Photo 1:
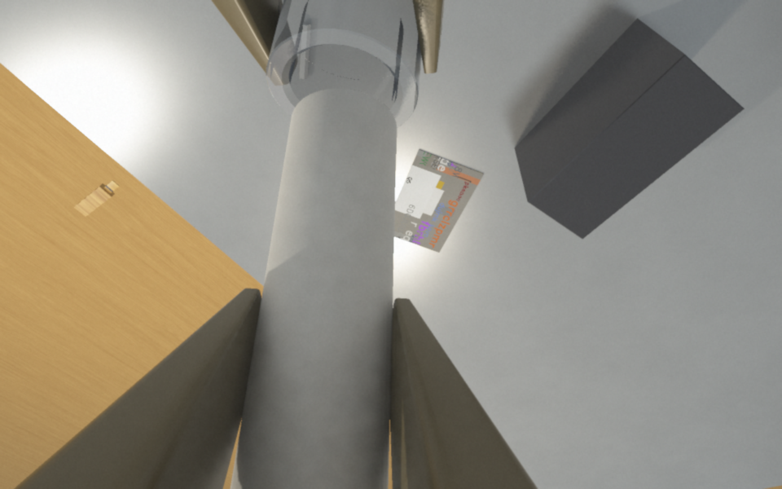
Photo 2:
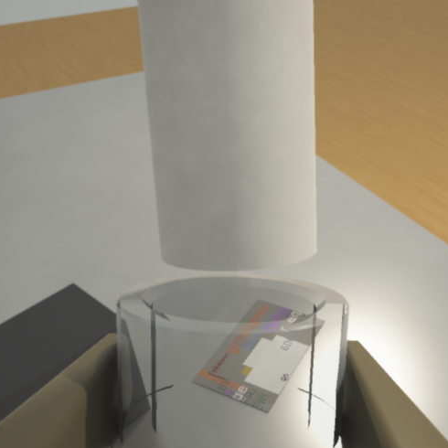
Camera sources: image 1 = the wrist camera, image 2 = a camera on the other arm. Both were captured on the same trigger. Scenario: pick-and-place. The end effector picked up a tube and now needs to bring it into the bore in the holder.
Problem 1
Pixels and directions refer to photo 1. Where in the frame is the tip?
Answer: (344,128)
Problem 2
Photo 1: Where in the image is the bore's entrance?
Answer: (342,92)
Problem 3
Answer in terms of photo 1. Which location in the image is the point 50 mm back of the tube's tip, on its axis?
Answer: (329,286)
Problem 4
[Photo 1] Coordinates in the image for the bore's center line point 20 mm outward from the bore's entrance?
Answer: (332,150)
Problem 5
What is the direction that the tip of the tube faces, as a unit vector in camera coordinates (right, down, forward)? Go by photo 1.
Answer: [0.03, -0.88, 0.47]
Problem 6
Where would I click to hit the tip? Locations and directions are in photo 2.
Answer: (239,251)
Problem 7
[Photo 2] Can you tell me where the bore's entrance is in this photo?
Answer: (235,296)
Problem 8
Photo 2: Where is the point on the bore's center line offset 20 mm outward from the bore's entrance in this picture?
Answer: (237,189)
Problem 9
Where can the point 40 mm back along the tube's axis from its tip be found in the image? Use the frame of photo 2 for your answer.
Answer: (228,35)
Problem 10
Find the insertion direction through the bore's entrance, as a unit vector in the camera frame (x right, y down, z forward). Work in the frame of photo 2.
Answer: [-0.04, 0.98, 0.20]
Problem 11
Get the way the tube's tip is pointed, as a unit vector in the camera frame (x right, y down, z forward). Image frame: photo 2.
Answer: [0.03, 0.97, 0.26]
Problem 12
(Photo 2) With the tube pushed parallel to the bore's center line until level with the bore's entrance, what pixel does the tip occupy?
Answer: (238,288)
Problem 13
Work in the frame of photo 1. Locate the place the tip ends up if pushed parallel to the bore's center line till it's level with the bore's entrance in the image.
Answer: (347,108)
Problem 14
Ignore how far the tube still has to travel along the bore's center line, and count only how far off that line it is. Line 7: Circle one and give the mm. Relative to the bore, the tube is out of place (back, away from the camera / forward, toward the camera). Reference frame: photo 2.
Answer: Back, away from the camera, 7 mm
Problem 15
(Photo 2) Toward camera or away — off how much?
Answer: 7 mm away from the camera.
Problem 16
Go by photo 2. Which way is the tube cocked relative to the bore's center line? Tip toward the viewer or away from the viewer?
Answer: Away
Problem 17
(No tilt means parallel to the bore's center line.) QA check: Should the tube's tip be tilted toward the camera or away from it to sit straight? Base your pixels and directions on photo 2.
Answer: The tip should be tilted 3° toward the camera.
